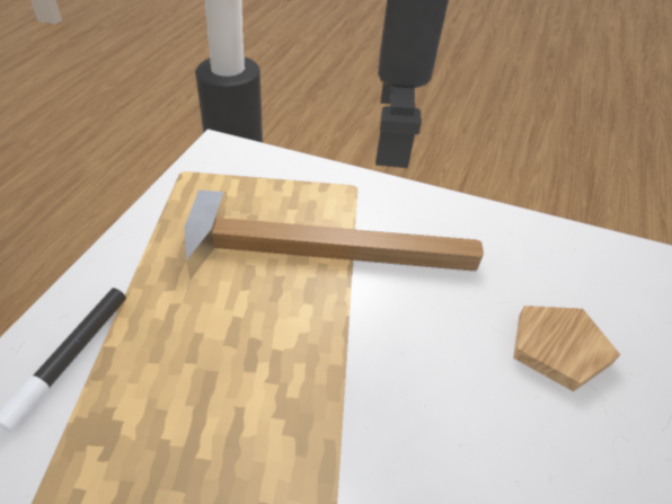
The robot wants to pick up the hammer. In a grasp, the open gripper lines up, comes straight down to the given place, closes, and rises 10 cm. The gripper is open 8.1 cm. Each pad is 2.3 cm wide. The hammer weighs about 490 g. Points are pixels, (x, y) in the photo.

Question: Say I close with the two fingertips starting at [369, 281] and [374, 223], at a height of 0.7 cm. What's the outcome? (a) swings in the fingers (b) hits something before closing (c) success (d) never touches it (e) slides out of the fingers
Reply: a
